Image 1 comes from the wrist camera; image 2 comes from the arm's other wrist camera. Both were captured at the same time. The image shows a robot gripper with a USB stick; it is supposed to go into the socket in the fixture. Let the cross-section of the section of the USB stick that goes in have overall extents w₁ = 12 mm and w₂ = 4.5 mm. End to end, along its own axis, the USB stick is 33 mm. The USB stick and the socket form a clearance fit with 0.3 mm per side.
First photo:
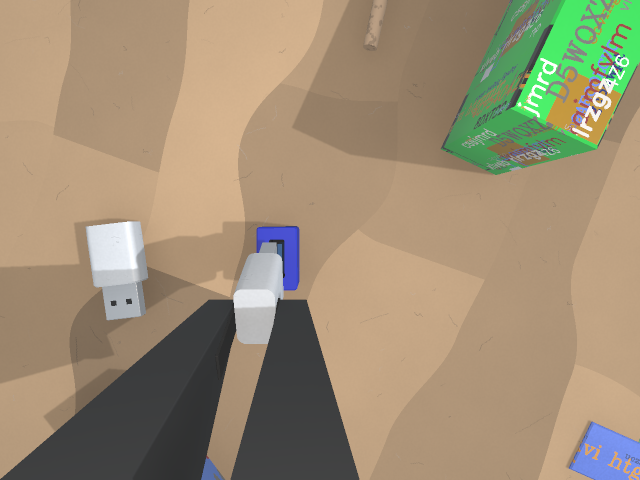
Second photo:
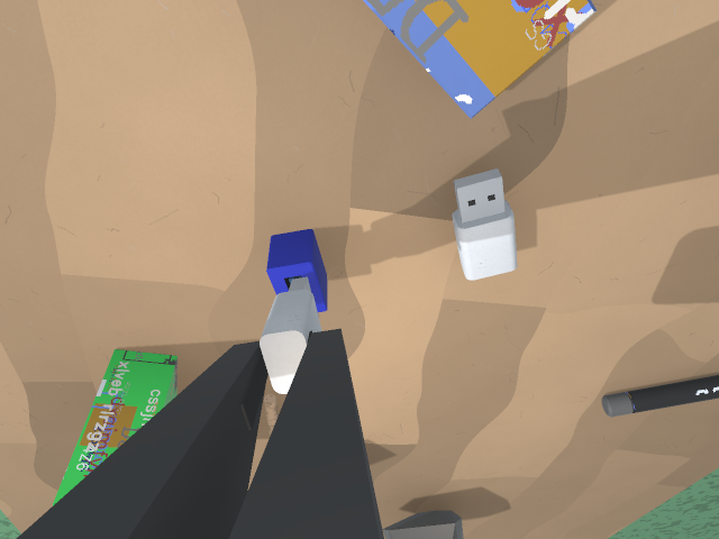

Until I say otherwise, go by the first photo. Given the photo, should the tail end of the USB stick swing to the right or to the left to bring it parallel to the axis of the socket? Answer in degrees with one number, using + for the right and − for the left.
0

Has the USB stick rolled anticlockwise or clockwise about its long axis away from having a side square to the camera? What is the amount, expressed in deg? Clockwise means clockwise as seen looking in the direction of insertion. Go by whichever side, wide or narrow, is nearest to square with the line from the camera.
anticlockwise, 15°

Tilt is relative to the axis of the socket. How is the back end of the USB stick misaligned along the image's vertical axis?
Tilted down

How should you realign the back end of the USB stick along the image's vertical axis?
Tilt it up
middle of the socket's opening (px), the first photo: (276, 258)
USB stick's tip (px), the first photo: (270, 259)
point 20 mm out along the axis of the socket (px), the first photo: (269, 265)
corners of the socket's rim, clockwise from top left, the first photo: (268, 239), (284, 239), (284, 278), (269, 278)
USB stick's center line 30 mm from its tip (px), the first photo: (257, 311)
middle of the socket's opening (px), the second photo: (298, 292)
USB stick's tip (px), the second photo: (304, 296)
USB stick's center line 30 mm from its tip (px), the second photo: (289, 356)
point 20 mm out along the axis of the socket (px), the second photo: (295, 348)
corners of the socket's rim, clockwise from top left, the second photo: (283, 278), (301, 275), (312, 305), (295, 307)
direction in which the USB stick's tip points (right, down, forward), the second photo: [0.00, -0.39, 0.92]
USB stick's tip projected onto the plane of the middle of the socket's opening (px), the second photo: (304, 291)
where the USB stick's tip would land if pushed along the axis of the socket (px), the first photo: (271, 258)

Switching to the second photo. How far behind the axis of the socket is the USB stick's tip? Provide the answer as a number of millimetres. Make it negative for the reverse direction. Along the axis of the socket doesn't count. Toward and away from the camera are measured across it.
-0.4

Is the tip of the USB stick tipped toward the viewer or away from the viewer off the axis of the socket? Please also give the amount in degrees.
away, 20°
